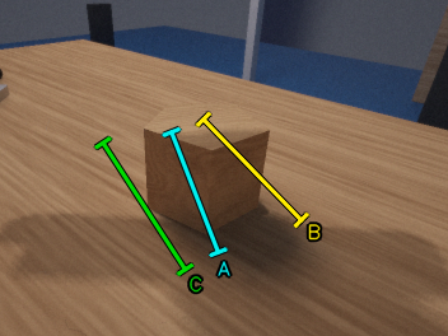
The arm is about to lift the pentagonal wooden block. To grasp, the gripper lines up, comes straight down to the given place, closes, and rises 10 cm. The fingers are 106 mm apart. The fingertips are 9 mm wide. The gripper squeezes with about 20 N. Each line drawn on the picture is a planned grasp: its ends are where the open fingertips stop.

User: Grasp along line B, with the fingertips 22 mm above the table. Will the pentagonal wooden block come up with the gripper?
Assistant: Yes
